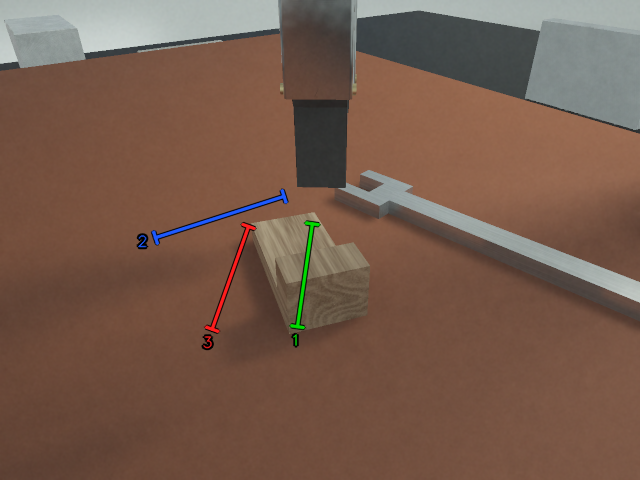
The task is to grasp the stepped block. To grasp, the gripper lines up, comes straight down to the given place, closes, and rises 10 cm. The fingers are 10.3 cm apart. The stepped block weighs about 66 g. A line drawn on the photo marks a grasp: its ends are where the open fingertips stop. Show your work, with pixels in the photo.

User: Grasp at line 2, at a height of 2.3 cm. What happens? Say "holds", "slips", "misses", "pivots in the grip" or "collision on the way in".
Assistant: Open fingertips: [155, 237] and [284, 196]
Way in: clear.
Between the pads: nothing. They close 0.8 cm short of it.
Answer: misses
